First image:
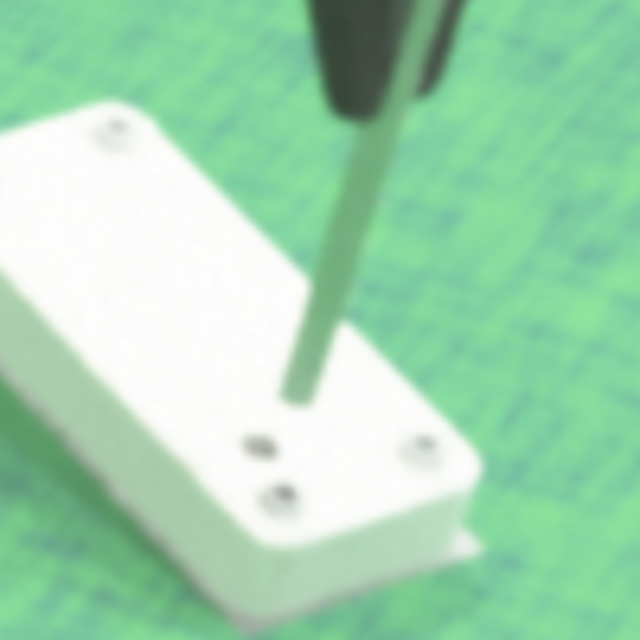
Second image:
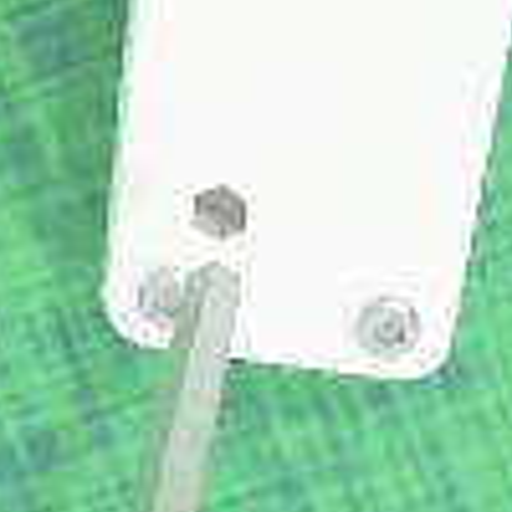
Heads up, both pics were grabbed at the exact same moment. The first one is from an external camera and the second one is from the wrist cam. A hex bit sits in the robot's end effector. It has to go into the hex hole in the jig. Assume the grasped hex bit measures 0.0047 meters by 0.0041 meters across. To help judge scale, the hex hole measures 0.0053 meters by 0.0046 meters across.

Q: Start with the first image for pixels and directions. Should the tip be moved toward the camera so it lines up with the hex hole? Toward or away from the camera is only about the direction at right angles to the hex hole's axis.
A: No
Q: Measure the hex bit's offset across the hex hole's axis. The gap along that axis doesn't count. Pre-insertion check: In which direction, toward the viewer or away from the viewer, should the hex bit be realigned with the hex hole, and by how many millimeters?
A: Away from the viewer, 1.2 mm
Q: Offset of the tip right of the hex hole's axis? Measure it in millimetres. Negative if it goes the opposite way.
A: 2.0
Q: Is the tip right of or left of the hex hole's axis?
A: Right
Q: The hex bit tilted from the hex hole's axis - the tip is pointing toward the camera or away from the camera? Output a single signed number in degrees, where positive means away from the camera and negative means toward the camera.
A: 2.8
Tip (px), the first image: (296, 398)
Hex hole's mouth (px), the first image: (259, 446)
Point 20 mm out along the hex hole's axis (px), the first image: (307, 298)
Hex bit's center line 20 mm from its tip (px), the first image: (341, 253)
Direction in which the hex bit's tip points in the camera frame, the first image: [-0.09, 0.63, 0.77]
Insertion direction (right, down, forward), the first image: [-0.12, 0.66, 0.74]
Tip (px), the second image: (215, 284)
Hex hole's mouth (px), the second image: (219, 213)
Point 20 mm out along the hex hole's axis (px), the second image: (202, 325)
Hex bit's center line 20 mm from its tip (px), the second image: (184, 412)
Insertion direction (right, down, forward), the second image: [0.04, -0.50, 0.86]
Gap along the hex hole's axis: 8.4 mm
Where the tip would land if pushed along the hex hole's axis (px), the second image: (222, 239)
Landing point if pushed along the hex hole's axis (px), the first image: (276, 459)
